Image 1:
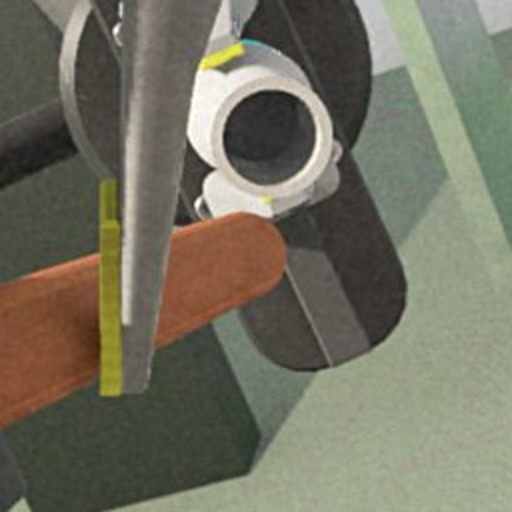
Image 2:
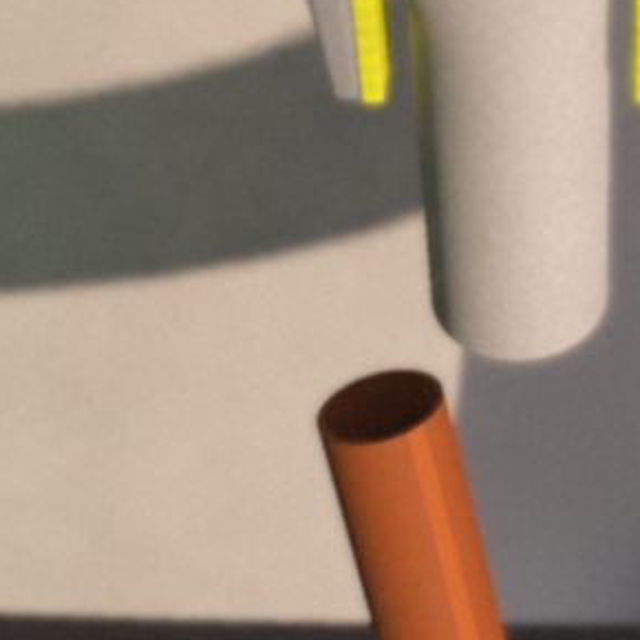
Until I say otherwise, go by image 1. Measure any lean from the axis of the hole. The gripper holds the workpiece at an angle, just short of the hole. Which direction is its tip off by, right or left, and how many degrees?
Right, 18.9 degrees
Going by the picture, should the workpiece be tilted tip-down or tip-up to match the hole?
tip-up
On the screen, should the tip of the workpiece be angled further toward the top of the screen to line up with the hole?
Yes
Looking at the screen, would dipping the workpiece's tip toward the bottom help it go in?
No
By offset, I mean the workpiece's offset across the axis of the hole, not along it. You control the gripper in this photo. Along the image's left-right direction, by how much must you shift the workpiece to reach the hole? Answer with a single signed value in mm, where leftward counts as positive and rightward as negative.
-3.4 mm
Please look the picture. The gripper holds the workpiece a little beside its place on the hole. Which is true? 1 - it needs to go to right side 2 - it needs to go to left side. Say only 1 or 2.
1
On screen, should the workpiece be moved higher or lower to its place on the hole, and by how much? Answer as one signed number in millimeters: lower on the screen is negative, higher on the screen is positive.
+13.9 mm
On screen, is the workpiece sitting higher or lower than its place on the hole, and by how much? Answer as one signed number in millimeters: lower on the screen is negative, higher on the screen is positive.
-13.9 mm
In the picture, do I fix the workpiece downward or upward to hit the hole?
Fix it upward in the picture.
